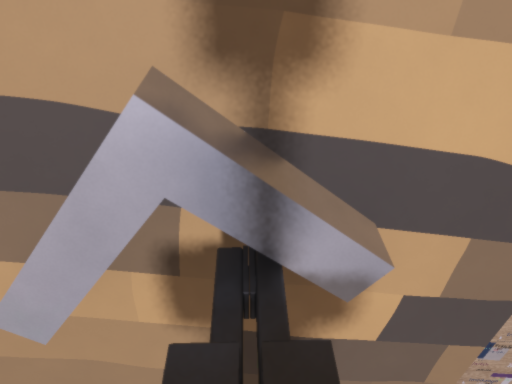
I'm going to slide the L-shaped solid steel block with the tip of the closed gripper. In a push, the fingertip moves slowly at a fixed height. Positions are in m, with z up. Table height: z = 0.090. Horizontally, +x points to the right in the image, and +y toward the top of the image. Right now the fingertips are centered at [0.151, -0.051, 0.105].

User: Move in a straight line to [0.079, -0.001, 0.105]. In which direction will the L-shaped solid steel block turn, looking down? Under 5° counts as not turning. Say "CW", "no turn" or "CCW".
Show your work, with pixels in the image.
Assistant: The push goes from [248, 257] to [29, 153].
In the image, it goes mostly left.
The center of mass is at [170, 219].
The push's line passes through the center of mass.
Pushing left, through the center of mass, slides it with almost no turn.
Answer: no turn

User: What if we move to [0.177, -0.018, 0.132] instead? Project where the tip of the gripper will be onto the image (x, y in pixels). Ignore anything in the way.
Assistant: [334, 240]

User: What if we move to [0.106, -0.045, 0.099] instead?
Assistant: [138, 238]

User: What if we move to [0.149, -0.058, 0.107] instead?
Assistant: [243, 274]

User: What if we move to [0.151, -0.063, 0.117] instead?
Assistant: [249, 301]

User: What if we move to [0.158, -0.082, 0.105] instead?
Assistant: [264, 307]
